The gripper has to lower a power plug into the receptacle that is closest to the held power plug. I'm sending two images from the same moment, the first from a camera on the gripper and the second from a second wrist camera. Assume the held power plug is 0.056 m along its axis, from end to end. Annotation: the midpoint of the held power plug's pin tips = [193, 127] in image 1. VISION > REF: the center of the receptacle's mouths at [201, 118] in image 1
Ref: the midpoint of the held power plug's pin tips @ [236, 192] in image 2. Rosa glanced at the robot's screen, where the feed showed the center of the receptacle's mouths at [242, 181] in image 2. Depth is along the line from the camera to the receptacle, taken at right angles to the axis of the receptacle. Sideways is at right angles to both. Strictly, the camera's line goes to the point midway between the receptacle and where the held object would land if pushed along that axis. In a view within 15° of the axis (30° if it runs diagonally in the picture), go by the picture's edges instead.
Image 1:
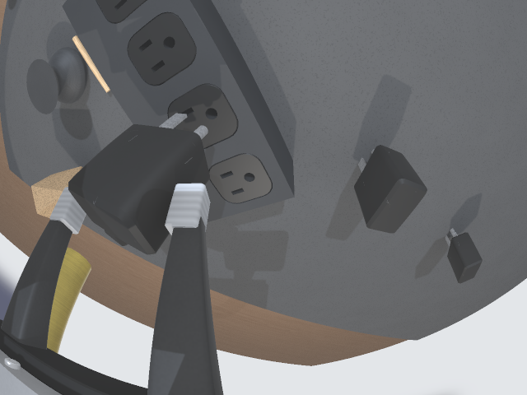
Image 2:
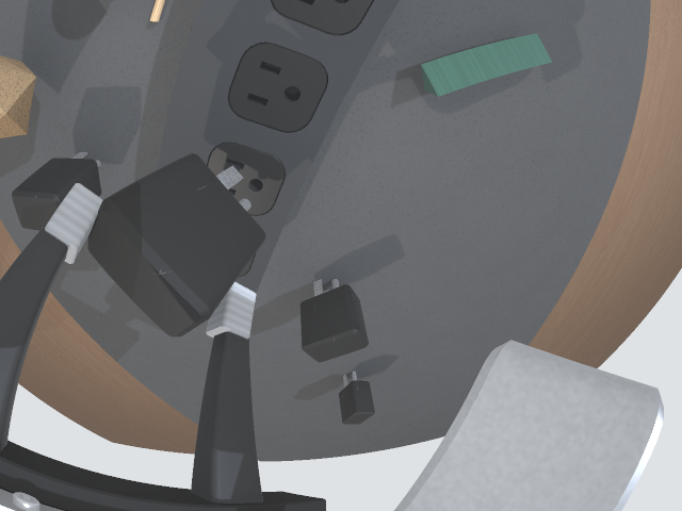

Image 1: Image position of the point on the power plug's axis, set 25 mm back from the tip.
[158, 160]

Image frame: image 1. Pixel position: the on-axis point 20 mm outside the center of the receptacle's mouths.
[186, 136]

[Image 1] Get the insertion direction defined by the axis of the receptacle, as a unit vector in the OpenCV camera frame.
[0.08, -0.65, 0.75]

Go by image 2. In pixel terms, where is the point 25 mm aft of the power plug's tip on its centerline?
[200, 221]

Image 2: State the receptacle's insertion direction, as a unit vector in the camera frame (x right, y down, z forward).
[-0.11, -0.66, 0.74]

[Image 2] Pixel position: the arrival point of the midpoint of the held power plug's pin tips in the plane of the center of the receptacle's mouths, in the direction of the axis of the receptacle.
[240, 180]

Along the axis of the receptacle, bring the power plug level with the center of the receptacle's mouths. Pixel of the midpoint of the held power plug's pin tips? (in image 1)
[200, 119]

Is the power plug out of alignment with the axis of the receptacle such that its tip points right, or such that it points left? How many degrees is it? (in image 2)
right, 18°

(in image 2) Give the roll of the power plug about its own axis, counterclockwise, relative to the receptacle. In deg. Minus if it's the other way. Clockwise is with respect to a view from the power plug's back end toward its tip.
-26

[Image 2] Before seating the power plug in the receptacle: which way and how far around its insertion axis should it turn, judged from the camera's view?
counterclockwise 26°

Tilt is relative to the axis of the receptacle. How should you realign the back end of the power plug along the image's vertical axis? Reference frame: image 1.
Tilt it up

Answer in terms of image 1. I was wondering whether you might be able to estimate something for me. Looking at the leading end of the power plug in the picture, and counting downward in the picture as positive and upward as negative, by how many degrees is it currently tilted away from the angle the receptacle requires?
-7°
